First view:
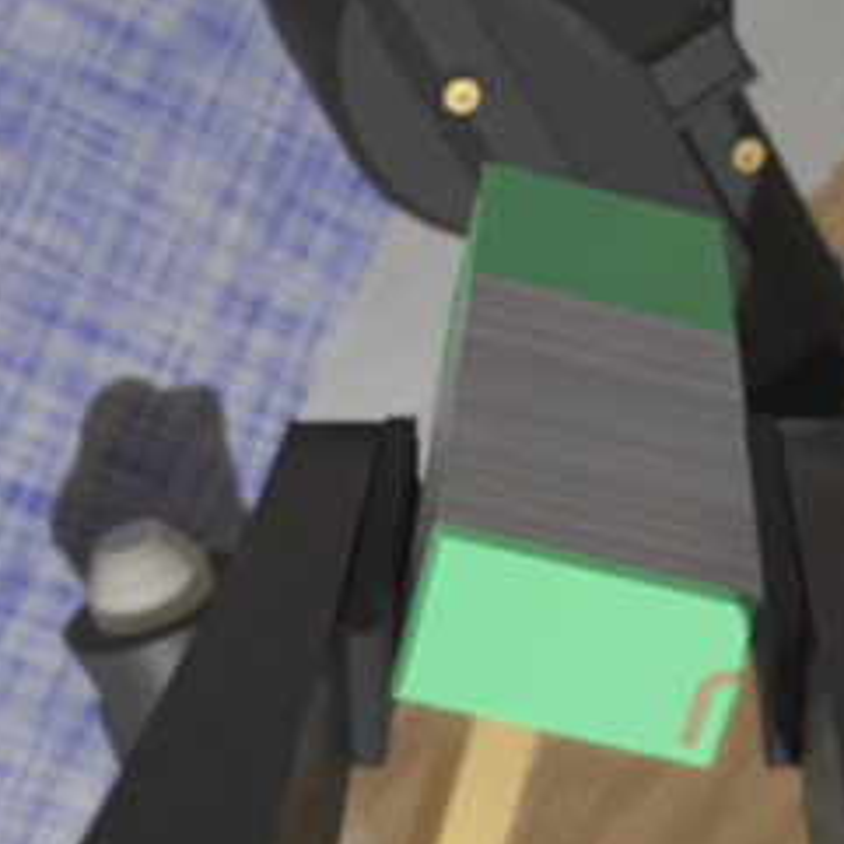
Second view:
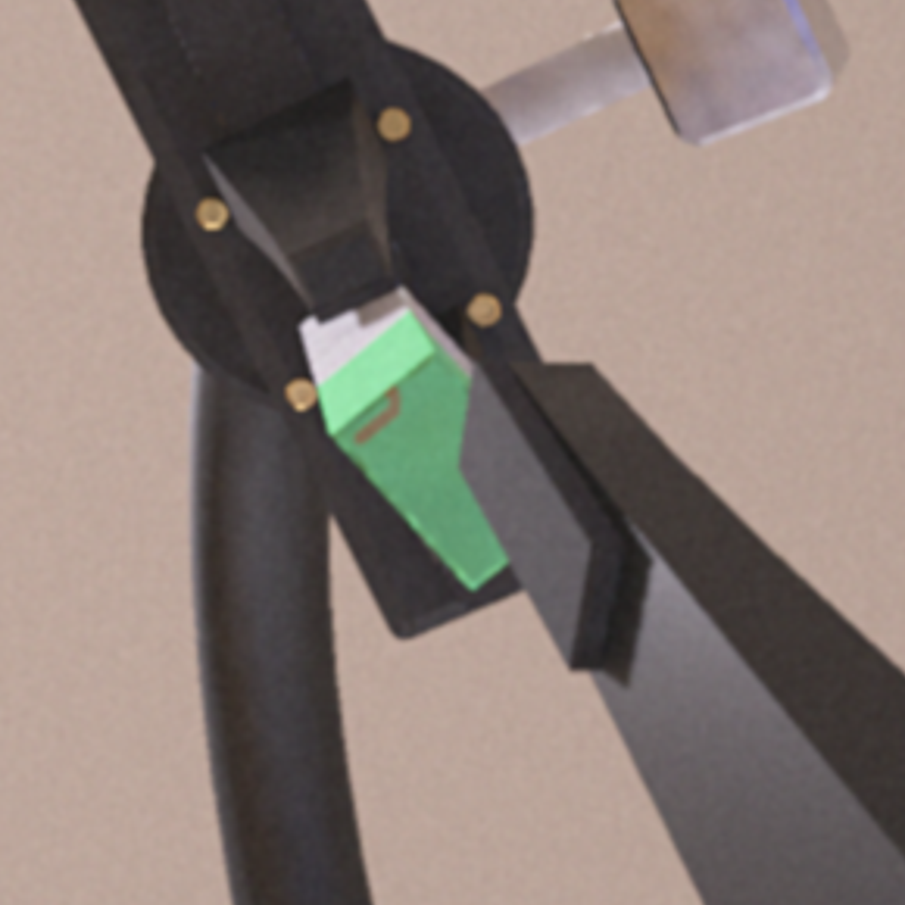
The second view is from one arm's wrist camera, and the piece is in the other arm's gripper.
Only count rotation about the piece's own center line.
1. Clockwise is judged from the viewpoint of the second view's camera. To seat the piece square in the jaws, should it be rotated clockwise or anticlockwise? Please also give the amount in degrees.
clockwise, 15 degrees

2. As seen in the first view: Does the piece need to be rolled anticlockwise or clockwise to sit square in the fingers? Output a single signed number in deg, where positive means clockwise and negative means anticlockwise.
-15

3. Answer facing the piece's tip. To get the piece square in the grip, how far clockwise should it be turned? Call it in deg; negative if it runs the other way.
15

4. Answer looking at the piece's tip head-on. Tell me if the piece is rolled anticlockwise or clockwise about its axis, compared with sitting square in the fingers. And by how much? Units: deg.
anticlockwise, 15 degrees

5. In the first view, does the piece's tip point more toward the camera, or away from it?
away
